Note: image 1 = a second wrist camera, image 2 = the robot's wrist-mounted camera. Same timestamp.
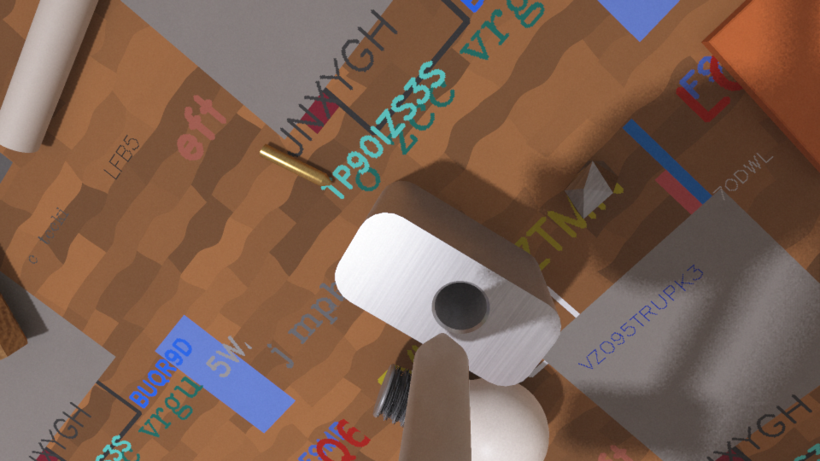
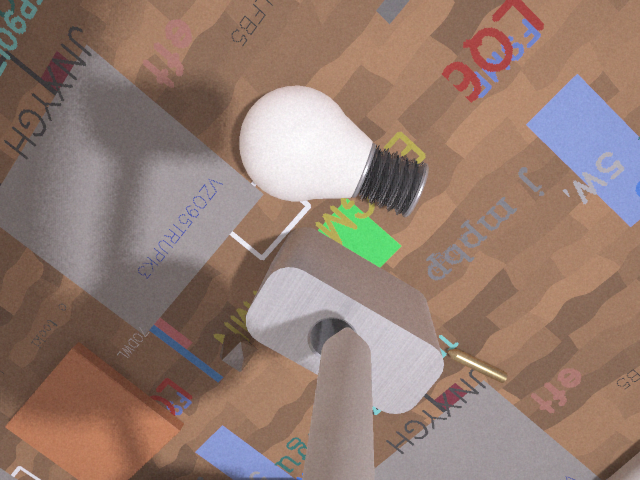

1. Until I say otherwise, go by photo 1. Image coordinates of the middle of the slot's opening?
(460, 307)
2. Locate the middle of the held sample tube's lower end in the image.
(442, 338)
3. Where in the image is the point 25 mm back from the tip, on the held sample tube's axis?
(440, 377)
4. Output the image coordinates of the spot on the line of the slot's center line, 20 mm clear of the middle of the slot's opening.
(460, 333)
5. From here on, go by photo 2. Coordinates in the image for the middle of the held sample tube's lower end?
(347, 332)
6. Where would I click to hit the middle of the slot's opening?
(332, 339)
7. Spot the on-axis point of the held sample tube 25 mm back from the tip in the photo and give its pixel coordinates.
(345, 368)
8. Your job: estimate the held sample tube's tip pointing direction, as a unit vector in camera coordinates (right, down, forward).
[0.09, -0.33, 0.94]
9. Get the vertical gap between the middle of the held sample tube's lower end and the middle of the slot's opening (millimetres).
8.2
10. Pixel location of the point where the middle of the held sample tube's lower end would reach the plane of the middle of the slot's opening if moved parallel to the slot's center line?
(348, 322)
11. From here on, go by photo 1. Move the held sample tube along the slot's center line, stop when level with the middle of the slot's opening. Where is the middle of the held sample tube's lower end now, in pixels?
(443, 327)
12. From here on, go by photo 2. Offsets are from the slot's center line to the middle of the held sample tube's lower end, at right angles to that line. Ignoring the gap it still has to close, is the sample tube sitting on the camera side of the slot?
Yes
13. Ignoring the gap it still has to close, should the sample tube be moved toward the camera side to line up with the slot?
No
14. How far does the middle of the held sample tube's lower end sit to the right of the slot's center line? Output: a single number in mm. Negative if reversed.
5.7
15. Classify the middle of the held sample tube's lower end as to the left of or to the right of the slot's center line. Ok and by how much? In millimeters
5.7 mm right
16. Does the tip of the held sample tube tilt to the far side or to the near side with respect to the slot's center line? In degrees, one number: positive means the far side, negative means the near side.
0
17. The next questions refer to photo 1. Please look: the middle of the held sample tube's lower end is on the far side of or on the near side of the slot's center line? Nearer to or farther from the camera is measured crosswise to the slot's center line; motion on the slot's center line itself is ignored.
Far side
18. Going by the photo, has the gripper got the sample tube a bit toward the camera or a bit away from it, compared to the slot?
A bit away from the camera, 8.5 mm.
